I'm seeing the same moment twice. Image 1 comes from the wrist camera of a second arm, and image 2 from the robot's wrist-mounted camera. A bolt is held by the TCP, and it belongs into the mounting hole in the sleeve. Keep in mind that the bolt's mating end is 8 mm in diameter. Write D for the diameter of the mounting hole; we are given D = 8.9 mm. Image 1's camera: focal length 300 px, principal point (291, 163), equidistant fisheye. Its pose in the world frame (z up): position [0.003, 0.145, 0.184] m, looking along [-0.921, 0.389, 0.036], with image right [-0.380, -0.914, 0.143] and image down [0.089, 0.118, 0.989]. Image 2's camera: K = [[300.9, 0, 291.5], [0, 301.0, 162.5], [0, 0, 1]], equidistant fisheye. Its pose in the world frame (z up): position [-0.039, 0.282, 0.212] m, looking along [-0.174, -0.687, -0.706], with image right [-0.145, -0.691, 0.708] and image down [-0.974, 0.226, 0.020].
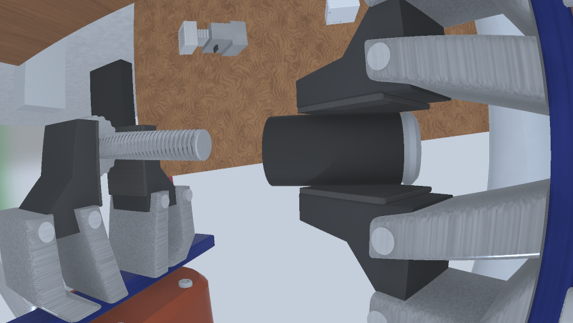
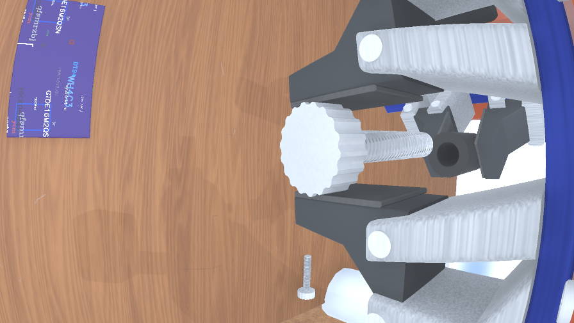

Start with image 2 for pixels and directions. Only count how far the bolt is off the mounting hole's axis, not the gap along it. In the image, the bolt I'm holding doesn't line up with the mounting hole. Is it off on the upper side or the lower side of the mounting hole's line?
upper
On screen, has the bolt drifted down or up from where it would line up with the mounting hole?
Up
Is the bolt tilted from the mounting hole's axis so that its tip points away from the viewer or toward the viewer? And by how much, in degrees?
Toward, 2°
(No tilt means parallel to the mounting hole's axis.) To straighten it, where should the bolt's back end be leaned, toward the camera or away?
It should be leaned toward the camera.
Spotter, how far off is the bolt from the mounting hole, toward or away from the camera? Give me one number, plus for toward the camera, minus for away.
-1.9 mm
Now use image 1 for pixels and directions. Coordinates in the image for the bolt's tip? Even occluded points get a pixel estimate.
(204, 144)
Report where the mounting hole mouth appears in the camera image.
(273, 151)
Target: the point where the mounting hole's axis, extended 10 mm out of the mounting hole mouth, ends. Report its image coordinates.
(234, 152)
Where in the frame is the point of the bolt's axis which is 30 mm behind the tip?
(119, 145)
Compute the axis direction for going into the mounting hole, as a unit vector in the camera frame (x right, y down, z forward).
[0.97, -0.02, -0.23]
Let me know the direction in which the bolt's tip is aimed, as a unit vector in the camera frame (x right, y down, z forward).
[0.97, 0.02, -0.23]
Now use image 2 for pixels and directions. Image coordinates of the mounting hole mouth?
(447, 154)
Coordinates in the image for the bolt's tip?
(422, 144)
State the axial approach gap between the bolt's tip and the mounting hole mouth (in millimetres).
16.2 mm
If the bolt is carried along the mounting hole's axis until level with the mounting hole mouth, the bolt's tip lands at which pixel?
(442, 143)
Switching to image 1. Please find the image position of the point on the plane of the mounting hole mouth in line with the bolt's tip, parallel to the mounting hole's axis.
(267, 142)
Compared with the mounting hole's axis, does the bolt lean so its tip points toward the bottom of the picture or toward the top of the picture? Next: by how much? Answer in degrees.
Down, 2°
